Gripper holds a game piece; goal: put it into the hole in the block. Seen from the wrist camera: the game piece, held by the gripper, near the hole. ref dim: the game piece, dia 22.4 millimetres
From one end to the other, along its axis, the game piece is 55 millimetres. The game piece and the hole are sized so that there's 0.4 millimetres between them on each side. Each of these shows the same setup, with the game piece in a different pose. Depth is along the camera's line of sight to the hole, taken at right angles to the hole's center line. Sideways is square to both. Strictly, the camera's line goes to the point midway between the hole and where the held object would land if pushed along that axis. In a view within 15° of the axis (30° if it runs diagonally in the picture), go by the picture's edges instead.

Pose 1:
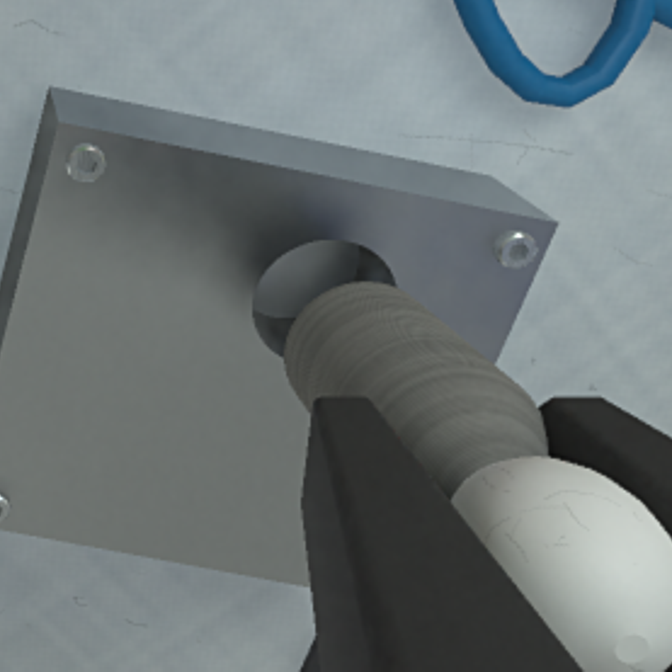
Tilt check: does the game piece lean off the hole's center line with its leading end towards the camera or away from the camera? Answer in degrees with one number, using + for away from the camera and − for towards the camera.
6
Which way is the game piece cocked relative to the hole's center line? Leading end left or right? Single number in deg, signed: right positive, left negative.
-4
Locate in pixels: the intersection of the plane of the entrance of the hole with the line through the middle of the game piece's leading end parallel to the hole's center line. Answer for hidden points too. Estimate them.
[324, 304]

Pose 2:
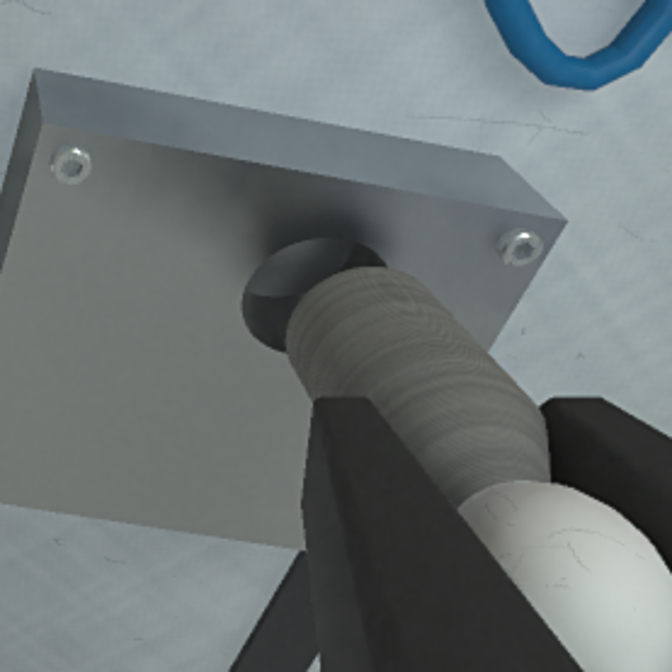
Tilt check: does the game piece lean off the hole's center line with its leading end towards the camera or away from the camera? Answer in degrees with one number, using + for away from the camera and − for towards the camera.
7
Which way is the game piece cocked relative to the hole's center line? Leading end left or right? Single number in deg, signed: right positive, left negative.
-4
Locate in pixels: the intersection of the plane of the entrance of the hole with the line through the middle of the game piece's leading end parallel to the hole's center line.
[338, 293]

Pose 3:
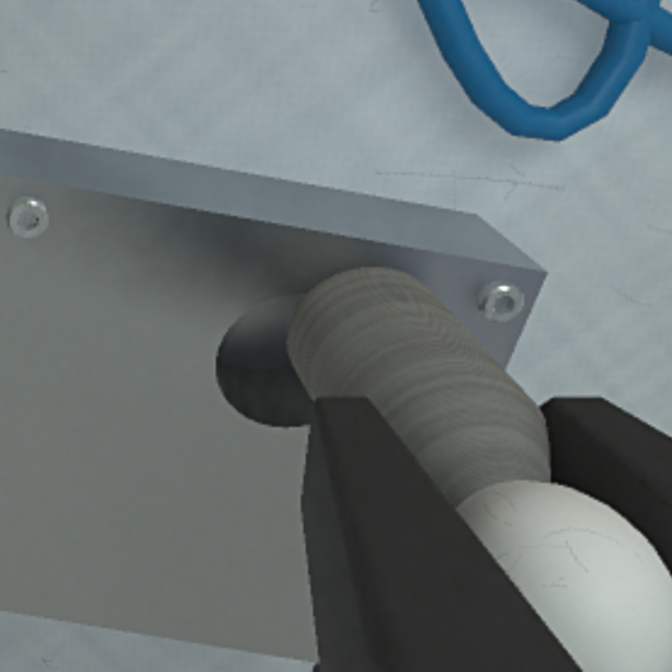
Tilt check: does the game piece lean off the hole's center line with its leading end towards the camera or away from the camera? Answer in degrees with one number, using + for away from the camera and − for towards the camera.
0
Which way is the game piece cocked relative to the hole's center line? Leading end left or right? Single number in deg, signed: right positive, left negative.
0
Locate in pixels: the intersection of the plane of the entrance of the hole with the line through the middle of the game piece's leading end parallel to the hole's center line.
[362, 331]

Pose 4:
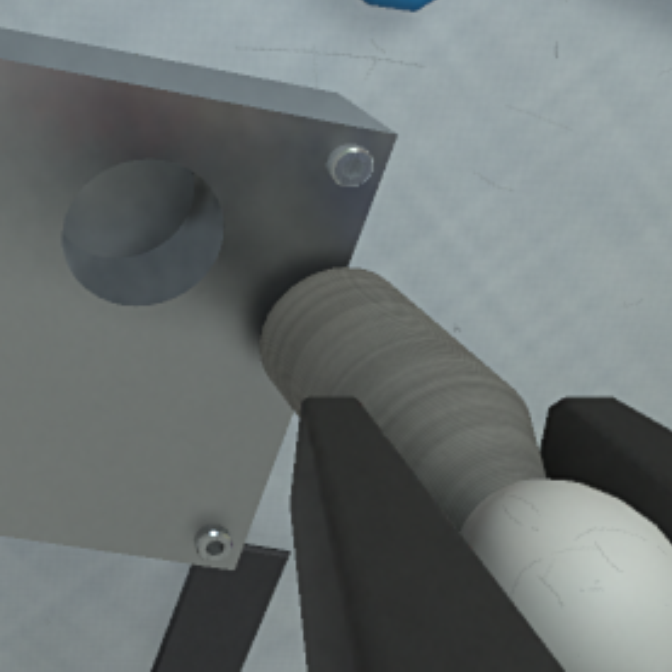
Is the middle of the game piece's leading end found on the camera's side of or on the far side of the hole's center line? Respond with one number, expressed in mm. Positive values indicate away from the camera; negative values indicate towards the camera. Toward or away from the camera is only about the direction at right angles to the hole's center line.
28.9
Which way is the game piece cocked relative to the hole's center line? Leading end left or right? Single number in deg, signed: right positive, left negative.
-5
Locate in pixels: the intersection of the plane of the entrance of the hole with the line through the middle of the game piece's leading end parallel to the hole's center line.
[326, 327]

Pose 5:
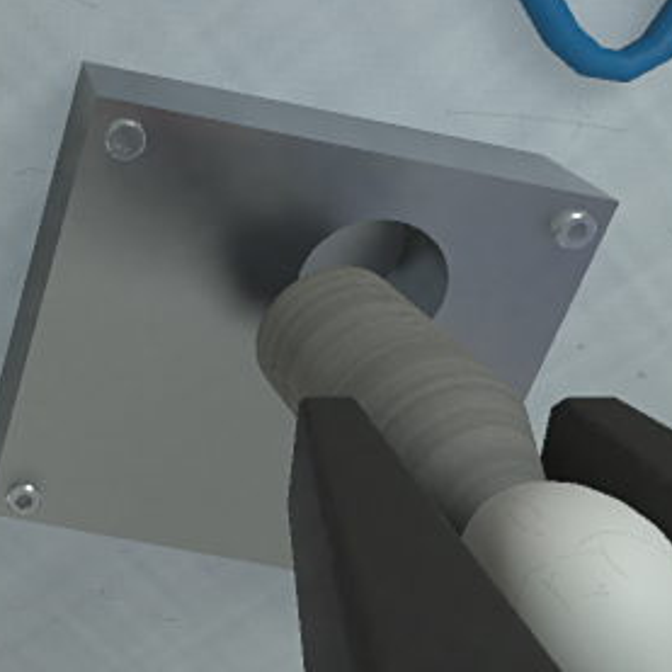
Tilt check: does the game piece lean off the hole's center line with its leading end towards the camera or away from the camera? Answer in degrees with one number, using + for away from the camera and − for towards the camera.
-6
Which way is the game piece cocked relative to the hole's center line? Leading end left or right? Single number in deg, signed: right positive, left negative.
-7
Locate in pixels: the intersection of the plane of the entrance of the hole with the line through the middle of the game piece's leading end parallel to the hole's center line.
[303, 298]

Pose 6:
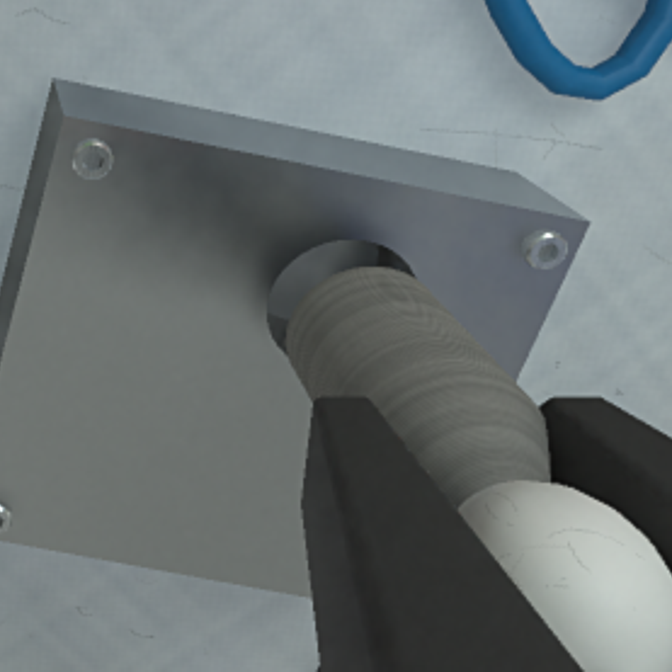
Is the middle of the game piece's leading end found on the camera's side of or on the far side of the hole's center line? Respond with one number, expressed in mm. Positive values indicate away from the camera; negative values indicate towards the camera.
0.0
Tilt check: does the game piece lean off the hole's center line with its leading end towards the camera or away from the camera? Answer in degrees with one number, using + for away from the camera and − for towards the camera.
0
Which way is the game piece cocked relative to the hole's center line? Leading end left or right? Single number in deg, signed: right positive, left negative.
0
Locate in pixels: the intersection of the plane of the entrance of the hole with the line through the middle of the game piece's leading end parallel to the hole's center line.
[342, 307]

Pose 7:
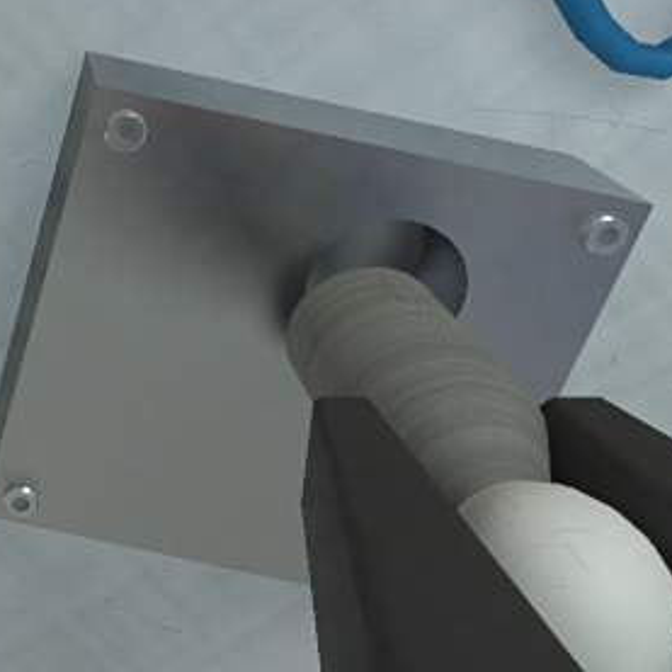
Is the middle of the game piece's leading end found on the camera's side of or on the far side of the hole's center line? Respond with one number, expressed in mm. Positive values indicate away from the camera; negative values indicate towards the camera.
1.7
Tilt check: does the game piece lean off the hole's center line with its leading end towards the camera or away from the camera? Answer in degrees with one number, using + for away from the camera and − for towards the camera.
-2
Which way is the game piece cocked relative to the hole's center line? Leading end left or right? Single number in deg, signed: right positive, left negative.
-2
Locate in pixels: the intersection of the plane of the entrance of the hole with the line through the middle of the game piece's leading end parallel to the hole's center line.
[353, 320]

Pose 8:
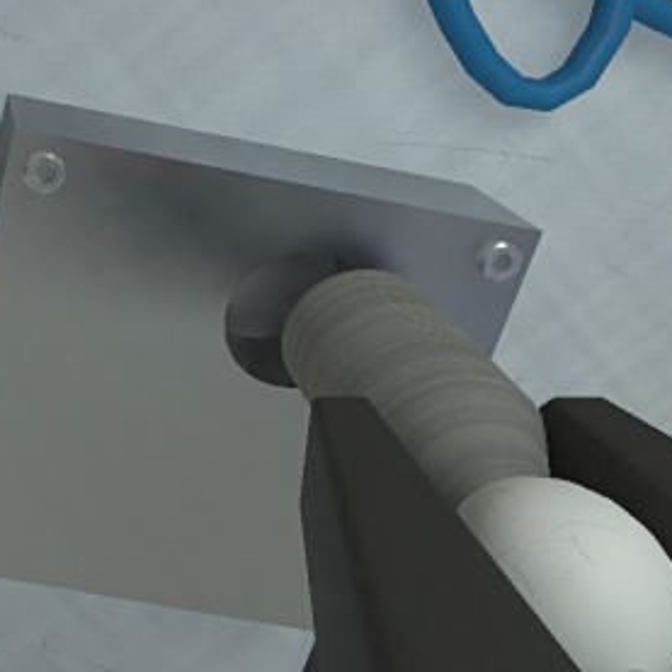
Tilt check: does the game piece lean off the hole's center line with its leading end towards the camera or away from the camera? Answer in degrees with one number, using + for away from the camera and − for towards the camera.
-1
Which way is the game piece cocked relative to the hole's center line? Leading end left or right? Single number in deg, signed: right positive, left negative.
1
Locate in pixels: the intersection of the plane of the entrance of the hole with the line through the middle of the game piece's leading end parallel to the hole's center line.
[341, 318]
